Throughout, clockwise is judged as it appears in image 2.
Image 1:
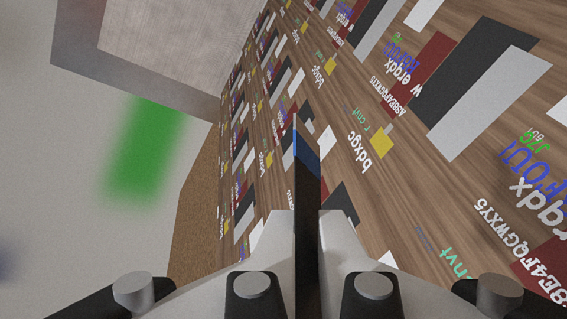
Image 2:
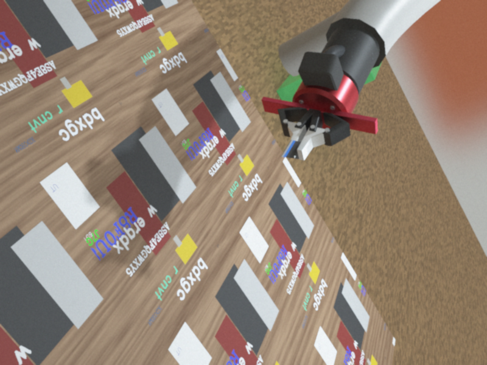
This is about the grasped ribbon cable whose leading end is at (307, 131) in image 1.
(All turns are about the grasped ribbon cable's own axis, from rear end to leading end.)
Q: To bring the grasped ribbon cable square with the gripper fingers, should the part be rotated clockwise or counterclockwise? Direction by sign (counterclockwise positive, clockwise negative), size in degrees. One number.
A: +19

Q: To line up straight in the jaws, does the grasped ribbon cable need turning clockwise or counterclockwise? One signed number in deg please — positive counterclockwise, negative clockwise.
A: +19
